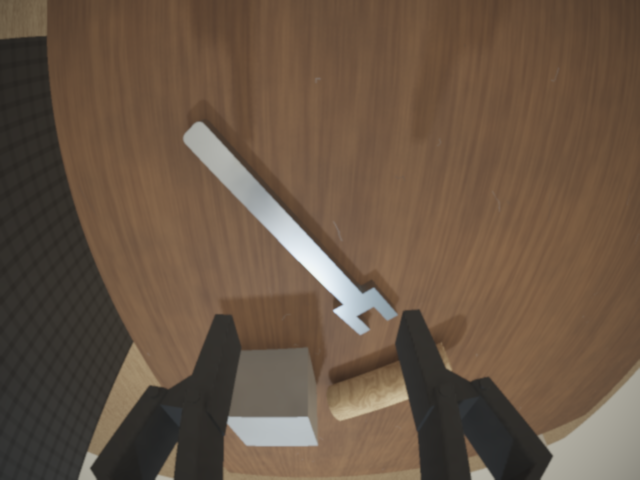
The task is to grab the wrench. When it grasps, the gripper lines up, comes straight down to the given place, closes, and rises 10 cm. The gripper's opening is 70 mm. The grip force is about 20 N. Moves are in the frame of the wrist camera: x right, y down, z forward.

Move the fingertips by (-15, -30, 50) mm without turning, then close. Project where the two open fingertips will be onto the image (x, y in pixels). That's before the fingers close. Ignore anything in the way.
(233, 256) and (352, 253)

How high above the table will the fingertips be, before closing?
6 mm

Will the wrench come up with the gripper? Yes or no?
Yes
